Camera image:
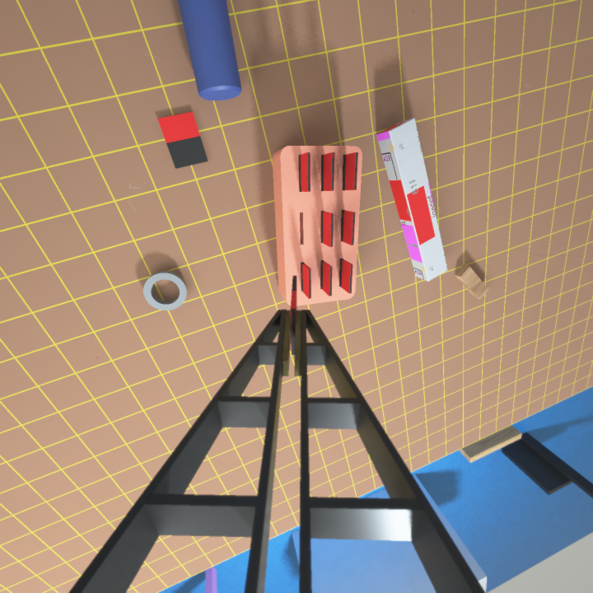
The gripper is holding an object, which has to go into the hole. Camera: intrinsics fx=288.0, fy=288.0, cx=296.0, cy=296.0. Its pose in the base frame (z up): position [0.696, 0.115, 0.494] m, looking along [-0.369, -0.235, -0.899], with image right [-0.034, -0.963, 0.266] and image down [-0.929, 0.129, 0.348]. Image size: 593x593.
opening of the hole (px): [301, 228]
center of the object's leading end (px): [295, 296]
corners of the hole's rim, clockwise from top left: [299, 212], [303, 212], [303, 244], [300, 244]
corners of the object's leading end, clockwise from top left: [292, 275], [297, 275], [297, 316], [293, 316]
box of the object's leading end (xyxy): [292, 275, 297, 316]
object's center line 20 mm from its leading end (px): [294, 317]
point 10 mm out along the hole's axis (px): [305, 230]
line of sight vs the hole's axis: 18°
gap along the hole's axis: 82.5 mm
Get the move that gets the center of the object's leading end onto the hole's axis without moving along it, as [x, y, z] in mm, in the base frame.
[21.3, -28.6, 0.0]
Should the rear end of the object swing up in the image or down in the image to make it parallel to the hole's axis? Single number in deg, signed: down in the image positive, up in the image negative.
-7
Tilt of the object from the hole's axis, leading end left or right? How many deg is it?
16° right
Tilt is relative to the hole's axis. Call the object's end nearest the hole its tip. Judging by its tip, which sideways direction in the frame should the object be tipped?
Left
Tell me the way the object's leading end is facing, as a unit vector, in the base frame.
[0.11, -0.29, -0.95]
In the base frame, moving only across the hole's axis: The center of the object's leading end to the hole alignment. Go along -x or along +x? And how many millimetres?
21.3 mm +x
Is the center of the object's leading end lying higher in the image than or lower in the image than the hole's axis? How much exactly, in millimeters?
22.3 mm lower
